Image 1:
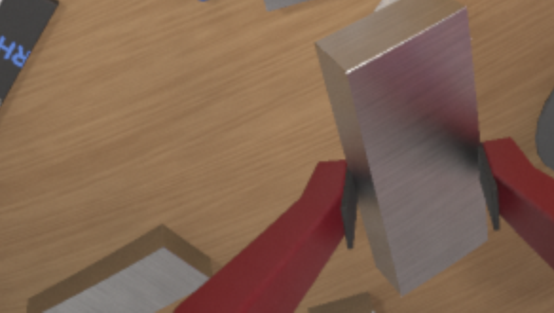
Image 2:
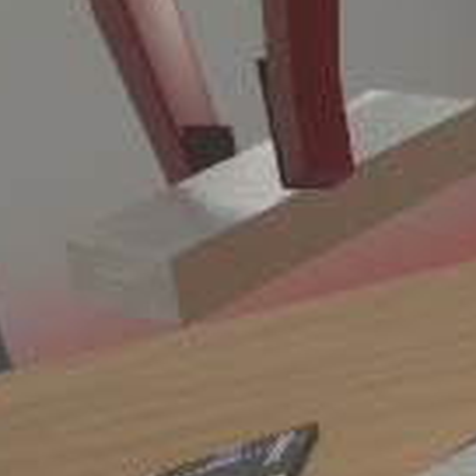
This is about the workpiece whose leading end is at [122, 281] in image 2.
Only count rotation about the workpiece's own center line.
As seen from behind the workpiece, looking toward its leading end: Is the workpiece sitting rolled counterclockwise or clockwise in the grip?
counterclockwise

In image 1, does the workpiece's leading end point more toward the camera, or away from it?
away

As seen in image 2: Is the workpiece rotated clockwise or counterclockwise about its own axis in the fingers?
clockwise
